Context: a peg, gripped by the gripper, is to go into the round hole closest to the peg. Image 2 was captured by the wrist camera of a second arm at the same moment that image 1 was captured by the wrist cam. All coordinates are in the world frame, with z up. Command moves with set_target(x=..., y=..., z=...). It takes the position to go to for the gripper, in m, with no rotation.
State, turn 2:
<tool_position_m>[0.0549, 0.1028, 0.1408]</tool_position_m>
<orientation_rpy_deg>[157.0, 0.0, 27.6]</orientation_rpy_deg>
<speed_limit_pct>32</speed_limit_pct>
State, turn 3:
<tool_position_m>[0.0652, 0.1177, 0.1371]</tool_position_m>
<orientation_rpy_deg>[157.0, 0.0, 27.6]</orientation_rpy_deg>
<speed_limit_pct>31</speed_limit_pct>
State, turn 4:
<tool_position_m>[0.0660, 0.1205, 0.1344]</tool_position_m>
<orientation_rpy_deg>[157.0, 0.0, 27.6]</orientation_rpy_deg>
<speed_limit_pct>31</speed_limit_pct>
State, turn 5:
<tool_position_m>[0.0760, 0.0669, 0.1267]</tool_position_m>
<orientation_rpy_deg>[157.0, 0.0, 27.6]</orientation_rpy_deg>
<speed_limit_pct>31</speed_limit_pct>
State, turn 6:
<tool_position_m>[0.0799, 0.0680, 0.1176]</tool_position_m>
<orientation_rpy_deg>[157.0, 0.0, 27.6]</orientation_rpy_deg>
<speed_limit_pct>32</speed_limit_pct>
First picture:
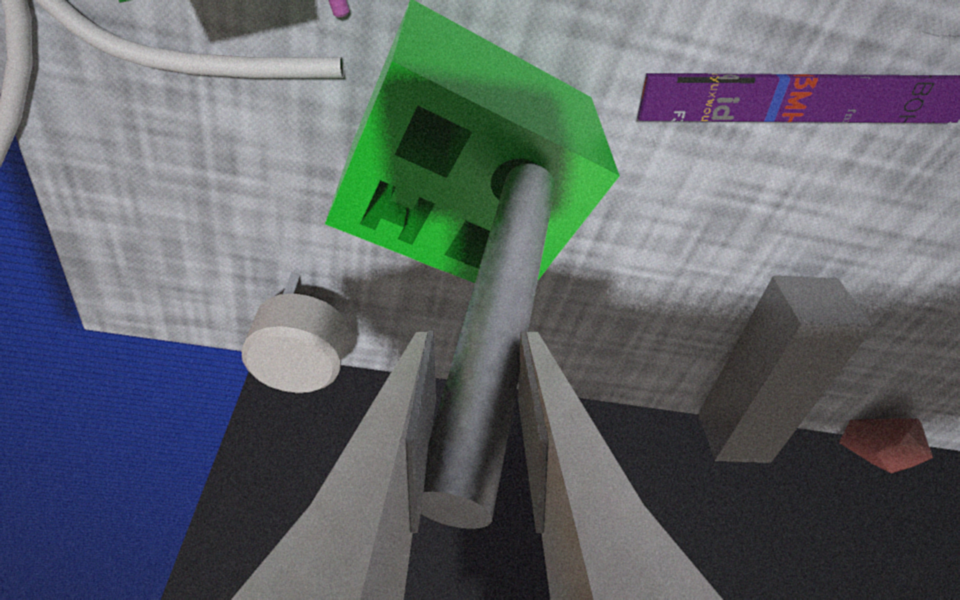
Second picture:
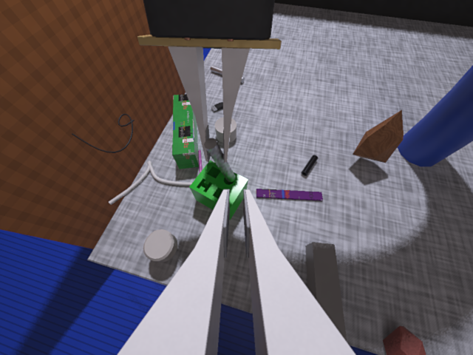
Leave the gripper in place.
set_target(x=0.0799, y=0.0680, z=0.1176)
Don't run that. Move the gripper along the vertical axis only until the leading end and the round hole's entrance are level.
set_target(x=0.0799, y=0.0680, z=0.1132)
